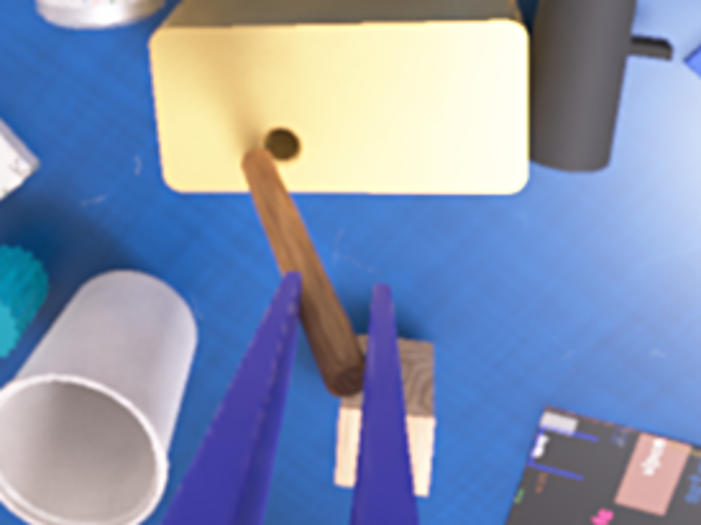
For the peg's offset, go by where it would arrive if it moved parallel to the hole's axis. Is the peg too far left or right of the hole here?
left
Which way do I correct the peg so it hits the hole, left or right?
right
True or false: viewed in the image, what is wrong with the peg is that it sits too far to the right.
False
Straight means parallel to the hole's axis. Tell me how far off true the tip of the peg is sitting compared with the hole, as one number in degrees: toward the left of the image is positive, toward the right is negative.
19.8°
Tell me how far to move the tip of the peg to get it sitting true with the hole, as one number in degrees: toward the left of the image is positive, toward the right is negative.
-19.8°
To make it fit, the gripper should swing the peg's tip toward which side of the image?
Right
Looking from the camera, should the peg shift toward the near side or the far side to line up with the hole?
Near side
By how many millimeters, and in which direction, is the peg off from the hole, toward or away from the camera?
4 mm away from the camera
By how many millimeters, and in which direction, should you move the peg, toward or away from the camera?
4 mm toward the camera
